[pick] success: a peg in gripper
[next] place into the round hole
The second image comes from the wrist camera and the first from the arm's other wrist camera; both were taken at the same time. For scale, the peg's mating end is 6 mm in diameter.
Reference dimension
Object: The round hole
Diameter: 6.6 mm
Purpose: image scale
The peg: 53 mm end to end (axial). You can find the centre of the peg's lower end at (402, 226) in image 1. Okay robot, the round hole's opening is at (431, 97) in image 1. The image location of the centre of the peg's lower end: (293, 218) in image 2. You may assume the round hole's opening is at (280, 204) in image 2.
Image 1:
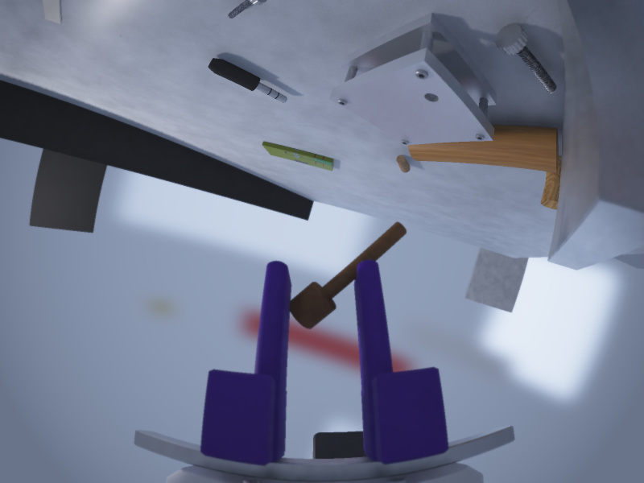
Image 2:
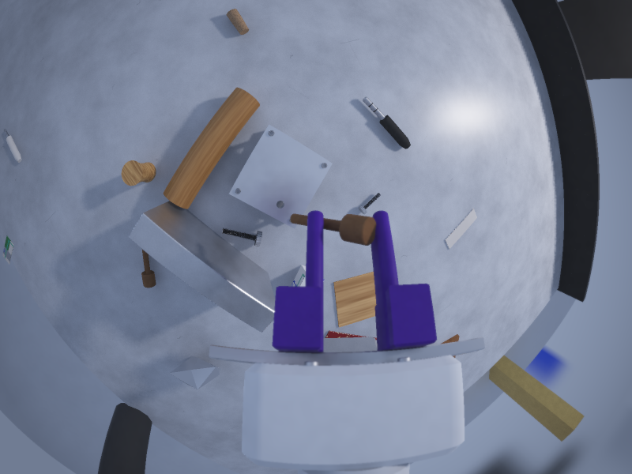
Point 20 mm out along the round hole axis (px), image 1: (424, 136)
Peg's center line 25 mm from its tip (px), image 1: (354, 269)
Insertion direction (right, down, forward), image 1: [0.28, -0.96, -0.04]
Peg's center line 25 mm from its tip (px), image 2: (324, 223)
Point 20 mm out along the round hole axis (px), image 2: (283, 208)
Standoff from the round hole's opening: 59.0 mm
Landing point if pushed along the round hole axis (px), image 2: (280, 205)
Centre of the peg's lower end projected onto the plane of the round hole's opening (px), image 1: (432, 97)
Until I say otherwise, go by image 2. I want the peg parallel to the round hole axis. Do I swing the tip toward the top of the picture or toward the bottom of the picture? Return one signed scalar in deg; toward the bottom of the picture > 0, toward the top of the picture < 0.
-1
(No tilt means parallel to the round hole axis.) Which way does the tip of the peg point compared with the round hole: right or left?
Left
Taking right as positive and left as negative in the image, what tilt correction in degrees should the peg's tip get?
32°
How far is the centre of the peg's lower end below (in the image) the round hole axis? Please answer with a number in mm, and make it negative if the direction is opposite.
0.6
